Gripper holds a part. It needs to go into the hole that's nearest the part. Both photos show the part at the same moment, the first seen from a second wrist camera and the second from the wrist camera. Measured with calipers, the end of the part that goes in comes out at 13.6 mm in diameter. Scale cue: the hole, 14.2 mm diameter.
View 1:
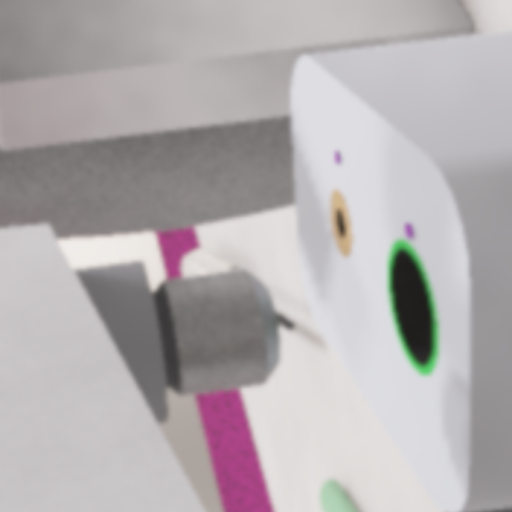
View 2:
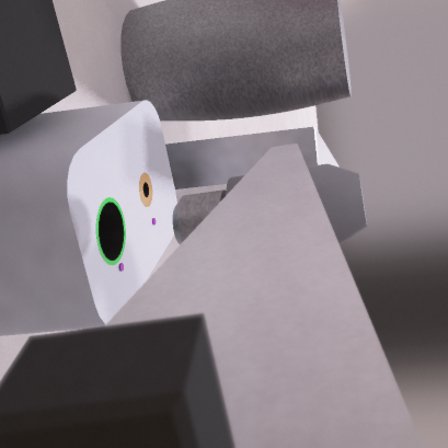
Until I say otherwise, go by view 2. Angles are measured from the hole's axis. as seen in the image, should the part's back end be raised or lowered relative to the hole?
it should be lowered.

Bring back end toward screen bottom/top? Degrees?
Toward screen bottom, 2°

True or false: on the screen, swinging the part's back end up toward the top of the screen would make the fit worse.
True
